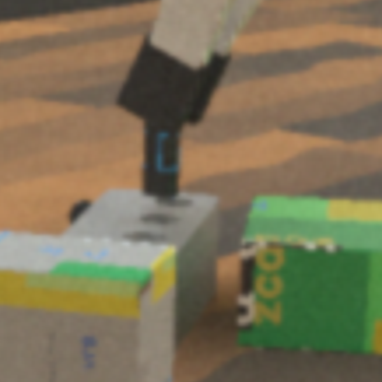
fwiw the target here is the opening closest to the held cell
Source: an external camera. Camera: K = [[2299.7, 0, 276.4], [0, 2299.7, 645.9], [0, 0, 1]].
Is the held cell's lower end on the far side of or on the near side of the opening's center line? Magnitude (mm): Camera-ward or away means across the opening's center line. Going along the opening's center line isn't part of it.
Unclear from this view: probably between 13.0 mm to the near side and 6.0 mm to the far side. A closer look or another angle would help.
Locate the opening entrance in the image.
(159, 218)
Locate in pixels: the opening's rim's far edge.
(159, 214)
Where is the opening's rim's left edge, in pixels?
(138, 218)
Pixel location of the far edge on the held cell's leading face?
(160, 191)
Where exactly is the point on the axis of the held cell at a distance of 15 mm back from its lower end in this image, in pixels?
(162, 141)
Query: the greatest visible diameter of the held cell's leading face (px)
36 px
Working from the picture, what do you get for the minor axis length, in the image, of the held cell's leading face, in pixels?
7 px
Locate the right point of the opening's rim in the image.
(180, 219)
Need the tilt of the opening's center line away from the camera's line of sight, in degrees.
77 deg
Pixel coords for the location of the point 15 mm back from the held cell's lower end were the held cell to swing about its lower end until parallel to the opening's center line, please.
(161, 141)
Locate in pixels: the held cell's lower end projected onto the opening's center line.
(160, 194)
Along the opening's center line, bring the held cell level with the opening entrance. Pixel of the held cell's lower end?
(159, 218)
